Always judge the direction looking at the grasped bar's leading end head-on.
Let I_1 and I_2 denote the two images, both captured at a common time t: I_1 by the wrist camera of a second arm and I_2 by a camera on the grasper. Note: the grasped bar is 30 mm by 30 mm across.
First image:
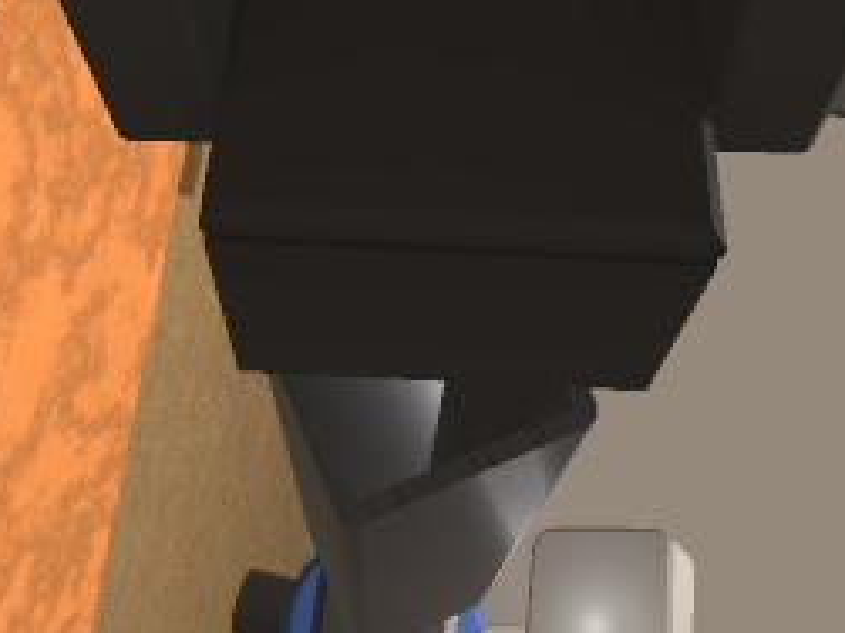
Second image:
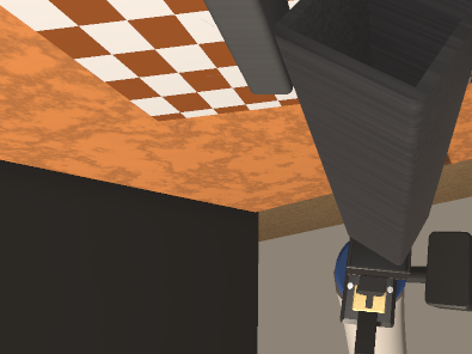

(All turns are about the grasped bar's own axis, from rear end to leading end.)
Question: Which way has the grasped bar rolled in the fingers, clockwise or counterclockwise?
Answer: Counterclockwise

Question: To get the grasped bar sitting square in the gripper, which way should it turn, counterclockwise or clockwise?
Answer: Clockwise
